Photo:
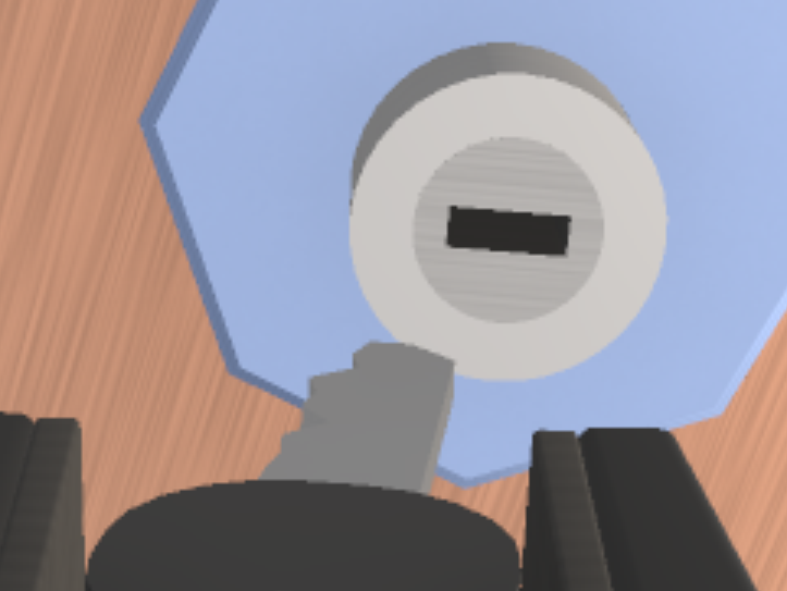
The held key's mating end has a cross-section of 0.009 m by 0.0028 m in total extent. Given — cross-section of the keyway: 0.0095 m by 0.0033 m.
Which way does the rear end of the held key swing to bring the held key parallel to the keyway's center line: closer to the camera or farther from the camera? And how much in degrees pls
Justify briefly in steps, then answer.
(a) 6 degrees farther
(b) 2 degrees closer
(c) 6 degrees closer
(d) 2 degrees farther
Tip at [390, 362]
30 mm back along its center line: [327, 533]
If it were straight, that would be at [397, 545]
The difference has a component of 19.8 px closer to the camera
At about 17.52 px/mm, that's 19.8 / 17.52 = 1.1 mm
Its rear end leans asin(1.1 / 30) = 2° that way, so its tip points farther from the camera
=> d
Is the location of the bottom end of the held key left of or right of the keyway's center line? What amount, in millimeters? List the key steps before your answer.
Tip at [390, 362], keyway at [508, 231]
Gap along the axis ≈ 26.4 mm
Pushed straight in, it lands at [385, 255]
Its miss has a component of 124.4 px left
Scale that way ≈ 12.79 px/mm
Offset = 124.4 / 12.79 = 9.7 mm
=> 9.7 mm left
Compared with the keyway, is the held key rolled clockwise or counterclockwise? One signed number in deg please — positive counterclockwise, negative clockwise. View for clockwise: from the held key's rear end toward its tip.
3
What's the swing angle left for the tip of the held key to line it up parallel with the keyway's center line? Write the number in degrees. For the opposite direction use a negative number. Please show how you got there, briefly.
Tip at [390, 362]
30 mm back along its center line: [327, 533]
If it were straight, that would be at [397, 545]
The difference has a component of 66.6 px left
At about 18.98 px/mm, that's 66.6 / 18.98 = 3.5 mm
Its rear end leans asin(3.5 / 30) = 7° that way, so its tip points right
=> 7
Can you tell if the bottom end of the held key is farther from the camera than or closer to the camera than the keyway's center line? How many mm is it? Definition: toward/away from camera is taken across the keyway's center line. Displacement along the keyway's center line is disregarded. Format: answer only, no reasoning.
0.4 mm farther
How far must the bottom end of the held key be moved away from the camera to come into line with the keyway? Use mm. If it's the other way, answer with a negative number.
-0.4
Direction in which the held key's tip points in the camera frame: [0.12, -0.31, 0.94]
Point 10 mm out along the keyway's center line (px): [517, 266]
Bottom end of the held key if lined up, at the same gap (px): [534, 335]
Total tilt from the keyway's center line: 7 degrees
